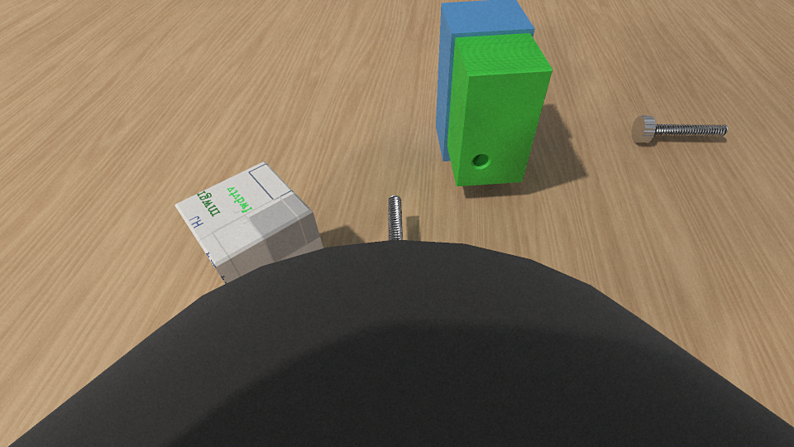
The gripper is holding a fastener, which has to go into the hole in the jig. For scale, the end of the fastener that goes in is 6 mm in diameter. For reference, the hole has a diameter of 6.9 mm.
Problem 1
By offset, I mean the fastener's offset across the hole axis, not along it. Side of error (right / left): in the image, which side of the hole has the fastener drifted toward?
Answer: Left
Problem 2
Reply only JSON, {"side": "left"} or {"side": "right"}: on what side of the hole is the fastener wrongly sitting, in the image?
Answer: {"side": "left"}
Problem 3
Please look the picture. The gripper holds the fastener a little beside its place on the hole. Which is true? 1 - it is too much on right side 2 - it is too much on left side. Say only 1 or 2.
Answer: 2
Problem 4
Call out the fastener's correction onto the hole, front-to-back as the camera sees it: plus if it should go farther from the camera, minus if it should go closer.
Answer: -2.8 mm
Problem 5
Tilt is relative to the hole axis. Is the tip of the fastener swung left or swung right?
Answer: It's swung right.
